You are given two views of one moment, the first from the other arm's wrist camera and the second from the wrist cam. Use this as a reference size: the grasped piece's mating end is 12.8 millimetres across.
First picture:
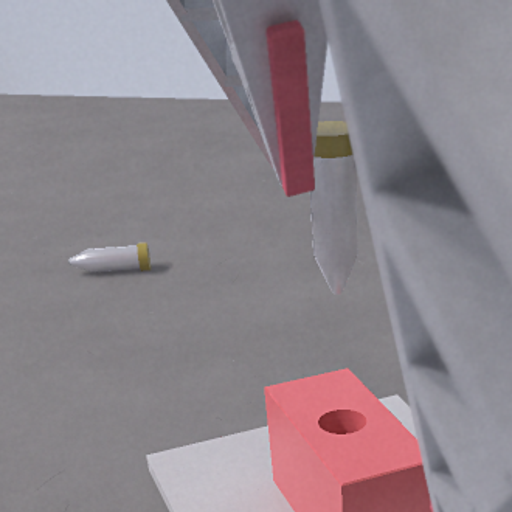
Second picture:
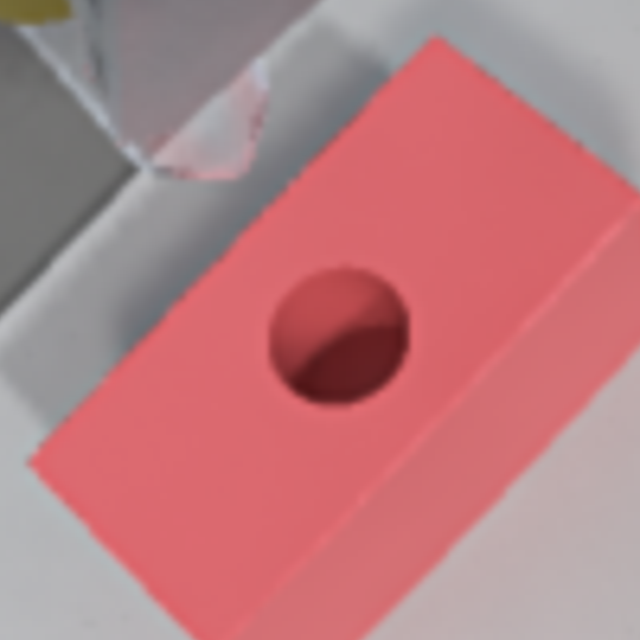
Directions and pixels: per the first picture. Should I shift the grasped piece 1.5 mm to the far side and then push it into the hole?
Yes. It's already straight, so go ahead.

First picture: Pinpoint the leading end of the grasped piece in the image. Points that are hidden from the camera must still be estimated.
(337, 292)

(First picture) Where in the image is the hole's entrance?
(342, 421)

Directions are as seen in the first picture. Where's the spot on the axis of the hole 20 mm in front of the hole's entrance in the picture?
(340, 365)

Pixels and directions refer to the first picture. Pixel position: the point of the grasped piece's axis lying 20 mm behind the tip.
(334, 223)

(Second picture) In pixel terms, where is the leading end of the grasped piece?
(232, 161)

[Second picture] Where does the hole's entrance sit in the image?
(338, 335)

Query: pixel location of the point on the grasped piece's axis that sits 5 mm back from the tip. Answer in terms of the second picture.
(214, 137)

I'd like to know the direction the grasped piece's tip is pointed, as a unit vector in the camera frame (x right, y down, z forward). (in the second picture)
[0.37, 0.28, 0.89]

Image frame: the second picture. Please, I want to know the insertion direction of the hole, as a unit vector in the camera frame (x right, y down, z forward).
[0.37, 0.28, 0.89]

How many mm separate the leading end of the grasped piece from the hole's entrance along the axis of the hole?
44.6 mm

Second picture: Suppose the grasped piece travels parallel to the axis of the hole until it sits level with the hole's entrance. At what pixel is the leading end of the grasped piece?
(351, 329)

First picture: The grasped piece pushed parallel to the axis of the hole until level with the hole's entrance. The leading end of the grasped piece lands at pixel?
(342, 424)

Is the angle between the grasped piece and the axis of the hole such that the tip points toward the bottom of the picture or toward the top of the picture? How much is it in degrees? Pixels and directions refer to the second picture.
0°
